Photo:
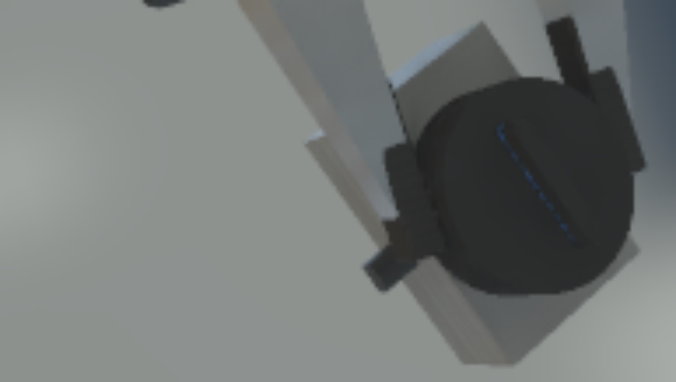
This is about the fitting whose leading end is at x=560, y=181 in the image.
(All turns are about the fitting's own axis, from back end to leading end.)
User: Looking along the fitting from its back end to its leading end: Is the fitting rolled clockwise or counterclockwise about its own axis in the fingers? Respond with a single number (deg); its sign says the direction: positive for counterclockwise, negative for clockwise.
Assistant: -17
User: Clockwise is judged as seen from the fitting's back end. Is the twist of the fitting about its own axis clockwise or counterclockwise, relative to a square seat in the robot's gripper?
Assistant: clockwise
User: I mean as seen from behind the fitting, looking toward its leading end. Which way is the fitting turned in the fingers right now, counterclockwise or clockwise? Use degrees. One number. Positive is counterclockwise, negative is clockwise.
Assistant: -17
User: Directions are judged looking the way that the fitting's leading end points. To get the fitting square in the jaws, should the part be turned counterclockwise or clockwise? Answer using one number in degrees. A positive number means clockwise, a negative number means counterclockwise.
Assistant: -17
